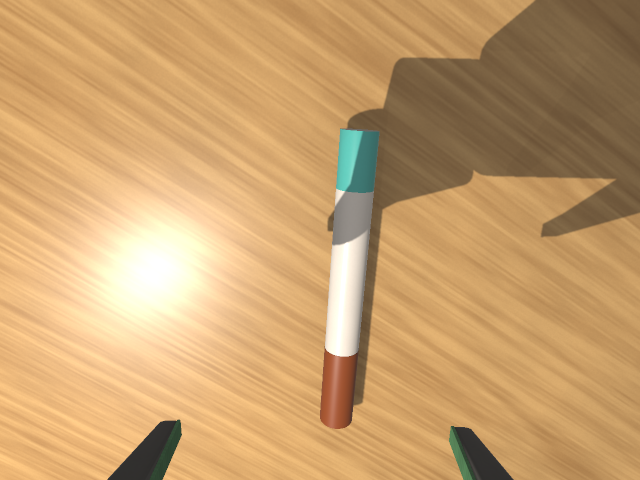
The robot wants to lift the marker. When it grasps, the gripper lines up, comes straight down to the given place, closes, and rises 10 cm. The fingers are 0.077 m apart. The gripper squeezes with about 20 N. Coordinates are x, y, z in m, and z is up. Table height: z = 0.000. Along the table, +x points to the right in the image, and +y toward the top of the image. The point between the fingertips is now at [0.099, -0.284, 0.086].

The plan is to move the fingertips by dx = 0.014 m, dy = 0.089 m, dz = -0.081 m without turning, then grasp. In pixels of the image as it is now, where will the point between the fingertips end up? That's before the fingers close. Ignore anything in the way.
[353, 105]

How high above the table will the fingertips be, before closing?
0.005 m

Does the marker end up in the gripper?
No.
